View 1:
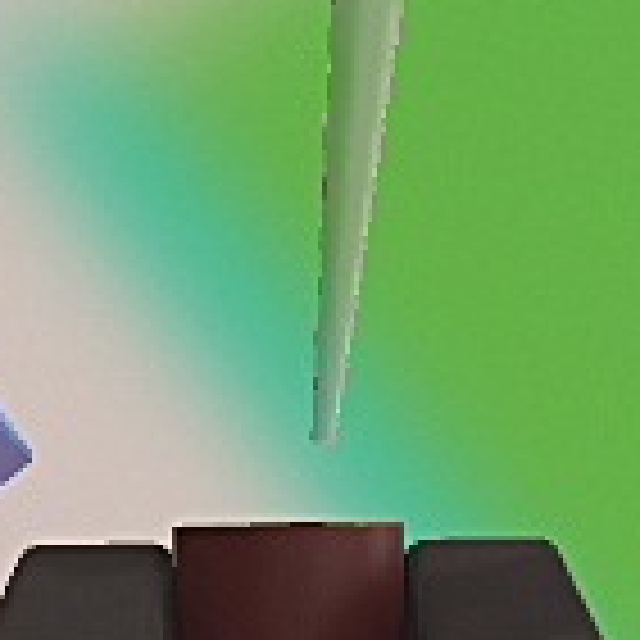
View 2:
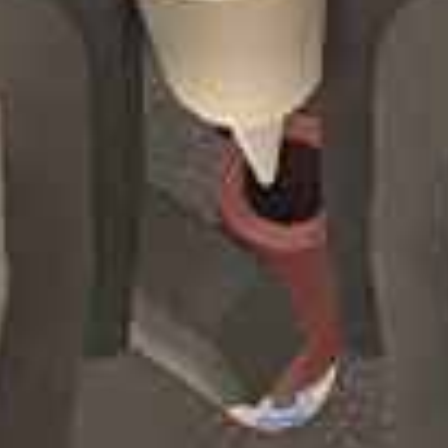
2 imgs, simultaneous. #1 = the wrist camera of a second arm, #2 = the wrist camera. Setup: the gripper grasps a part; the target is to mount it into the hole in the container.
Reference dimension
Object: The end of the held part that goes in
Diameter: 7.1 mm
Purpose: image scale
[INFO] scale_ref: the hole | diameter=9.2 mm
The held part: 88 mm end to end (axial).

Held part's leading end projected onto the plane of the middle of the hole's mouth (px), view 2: (266, 191)
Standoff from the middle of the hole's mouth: 5 mm
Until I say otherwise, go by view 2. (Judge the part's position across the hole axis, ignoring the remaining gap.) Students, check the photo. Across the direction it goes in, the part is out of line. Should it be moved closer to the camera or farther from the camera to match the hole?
Farther
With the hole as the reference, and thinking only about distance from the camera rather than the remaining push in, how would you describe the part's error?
Closer to the camera than the target
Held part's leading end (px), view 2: (266, 177)
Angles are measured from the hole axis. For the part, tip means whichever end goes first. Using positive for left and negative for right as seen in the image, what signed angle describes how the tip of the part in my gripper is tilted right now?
-2°
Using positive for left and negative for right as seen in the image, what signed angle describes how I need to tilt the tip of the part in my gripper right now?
2°
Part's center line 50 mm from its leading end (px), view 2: (244, 54)
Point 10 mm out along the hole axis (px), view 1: (286, 362)
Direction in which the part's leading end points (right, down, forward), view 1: [-0.10, 0.99, 0.07]
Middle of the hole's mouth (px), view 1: (288, 524)
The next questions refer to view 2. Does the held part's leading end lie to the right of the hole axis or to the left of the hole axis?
Left
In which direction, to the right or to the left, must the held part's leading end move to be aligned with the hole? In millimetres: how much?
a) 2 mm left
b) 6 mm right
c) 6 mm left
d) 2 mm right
d
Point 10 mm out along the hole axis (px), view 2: (289, 151)
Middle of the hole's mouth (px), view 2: (287, 180)
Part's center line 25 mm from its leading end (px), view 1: (361, 46)
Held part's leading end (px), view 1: (322, 443)
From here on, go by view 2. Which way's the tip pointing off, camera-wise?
Away from the camera.
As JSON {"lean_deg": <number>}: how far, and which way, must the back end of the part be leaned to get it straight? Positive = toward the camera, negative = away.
{"lean_deg": -6}
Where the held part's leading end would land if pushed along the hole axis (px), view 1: (323, 524)
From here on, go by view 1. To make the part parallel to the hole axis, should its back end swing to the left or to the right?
Left
